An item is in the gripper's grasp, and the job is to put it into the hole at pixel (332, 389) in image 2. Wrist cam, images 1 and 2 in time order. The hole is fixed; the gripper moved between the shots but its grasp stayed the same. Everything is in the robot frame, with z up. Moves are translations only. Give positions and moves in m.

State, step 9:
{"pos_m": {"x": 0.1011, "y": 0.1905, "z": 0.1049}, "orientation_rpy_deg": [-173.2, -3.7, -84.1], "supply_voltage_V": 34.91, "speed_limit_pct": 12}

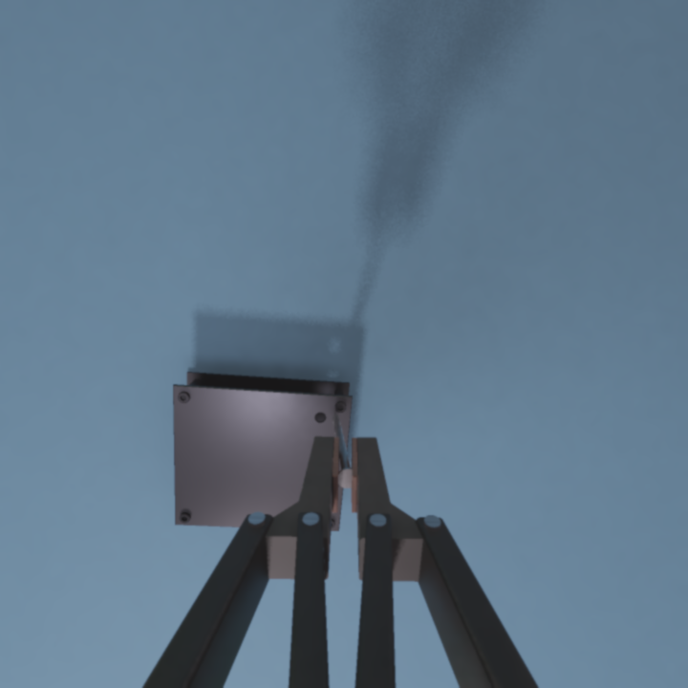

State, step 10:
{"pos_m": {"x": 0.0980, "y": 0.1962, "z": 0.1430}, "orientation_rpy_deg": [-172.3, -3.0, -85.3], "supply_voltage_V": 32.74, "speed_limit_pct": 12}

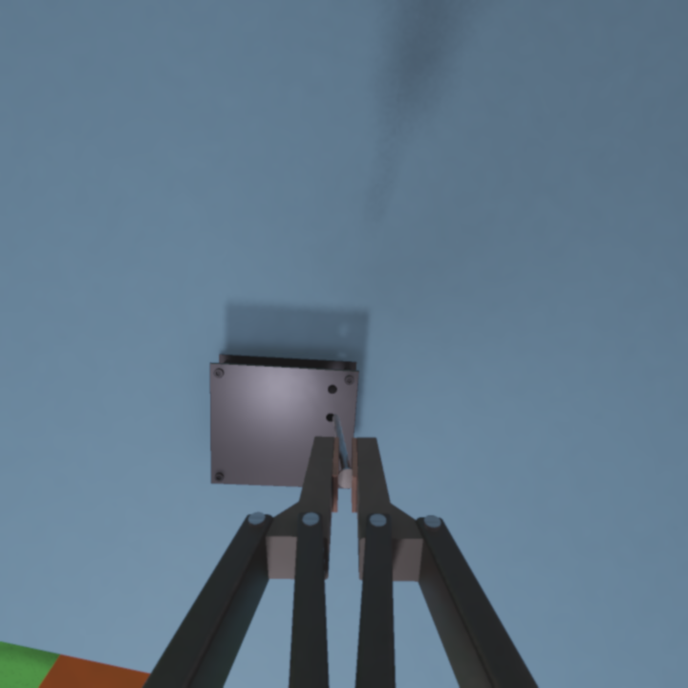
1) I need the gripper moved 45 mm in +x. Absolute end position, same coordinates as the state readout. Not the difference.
{"x": 0.1430, "y": 0.1962, "z": 0.1430}

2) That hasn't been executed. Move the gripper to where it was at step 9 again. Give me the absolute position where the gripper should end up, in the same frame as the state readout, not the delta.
{"x": 0.1011, "y": 0.1905, "z": 0.1049}
